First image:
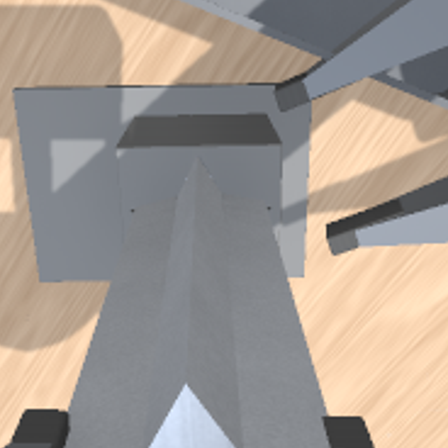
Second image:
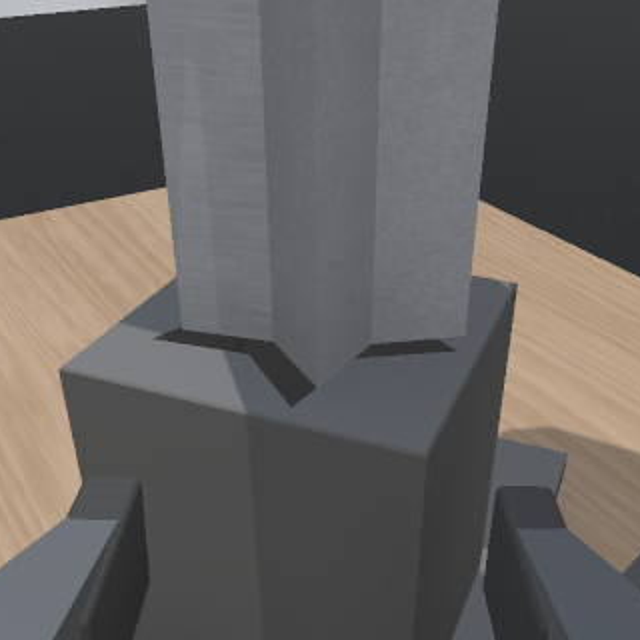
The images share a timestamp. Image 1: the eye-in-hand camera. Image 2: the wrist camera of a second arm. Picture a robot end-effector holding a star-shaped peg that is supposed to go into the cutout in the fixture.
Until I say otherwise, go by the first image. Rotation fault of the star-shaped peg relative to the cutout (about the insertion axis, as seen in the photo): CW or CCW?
CCW

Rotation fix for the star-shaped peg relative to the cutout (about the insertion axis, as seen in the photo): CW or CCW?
CW

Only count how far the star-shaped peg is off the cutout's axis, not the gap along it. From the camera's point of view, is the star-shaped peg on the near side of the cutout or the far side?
The near side.

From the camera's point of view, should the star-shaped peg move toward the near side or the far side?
Toward the far side.
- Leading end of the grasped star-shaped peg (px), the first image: [201, 224]
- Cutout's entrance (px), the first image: [201, 230]
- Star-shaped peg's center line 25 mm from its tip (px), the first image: [201, 248]
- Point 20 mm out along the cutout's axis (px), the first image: [201, 249]
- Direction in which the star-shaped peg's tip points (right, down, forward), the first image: [-0.02, -0.46, 0.89]
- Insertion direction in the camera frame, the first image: [-0.02, -0.46, 0.89]
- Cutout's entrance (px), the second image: [308, 320]
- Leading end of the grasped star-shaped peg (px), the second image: [325, 311]
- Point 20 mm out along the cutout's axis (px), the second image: [306, 199]
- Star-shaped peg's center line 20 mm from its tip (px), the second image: [325, 186]
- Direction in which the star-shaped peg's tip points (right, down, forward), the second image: [-0.01, 0.82, 0.57]
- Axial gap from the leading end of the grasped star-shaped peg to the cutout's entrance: 2 mm
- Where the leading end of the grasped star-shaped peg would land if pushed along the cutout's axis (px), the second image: [325, 324]
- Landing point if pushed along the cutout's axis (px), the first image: [201, 222]

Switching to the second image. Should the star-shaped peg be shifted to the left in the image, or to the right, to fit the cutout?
It should be shifted to the left.

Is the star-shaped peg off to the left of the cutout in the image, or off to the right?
It's off to the right.
